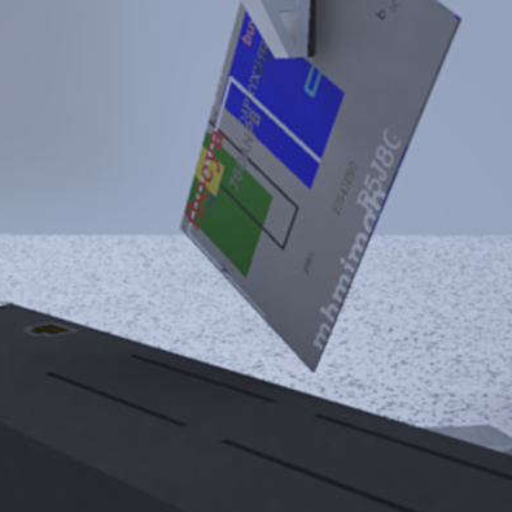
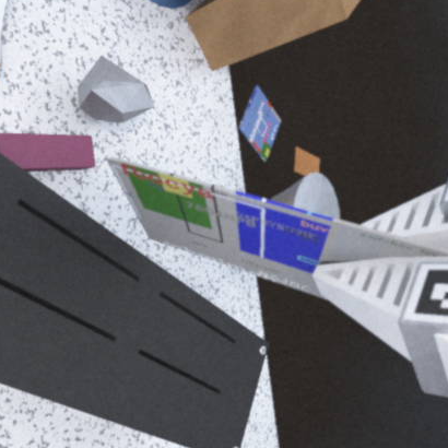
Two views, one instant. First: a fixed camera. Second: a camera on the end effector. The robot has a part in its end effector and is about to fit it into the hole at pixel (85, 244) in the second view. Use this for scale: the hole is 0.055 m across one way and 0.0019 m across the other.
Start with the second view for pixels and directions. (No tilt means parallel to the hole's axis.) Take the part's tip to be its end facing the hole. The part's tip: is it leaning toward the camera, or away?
toward

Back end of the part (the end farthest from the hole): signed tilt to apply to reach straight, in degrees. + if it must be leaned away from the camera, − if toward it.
-24°

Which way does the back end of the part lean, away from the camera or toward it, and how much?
Away from the camera, 24 degrees.

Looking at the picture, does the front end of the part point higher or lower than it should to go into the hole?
higher

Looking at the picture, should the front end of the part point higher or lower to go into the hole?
lower

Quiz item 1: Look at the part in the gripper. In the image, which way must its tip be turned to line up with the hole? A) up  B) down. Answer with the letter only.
B

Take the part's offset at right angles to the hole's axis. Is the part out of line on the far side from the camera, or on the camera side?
On the far side from the camera, 7.9 mm.

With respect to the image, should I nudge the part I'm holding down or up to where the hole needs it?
down

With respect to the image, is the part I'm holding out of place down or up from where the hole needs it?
up

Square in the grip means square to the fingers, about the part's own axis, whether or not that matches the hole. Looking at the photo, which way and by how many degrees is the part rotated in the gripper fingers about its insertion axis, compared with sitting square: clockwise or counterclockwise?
counterclockwise, 19°

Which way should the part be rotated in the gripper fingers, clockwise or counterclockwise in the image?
Clockwise
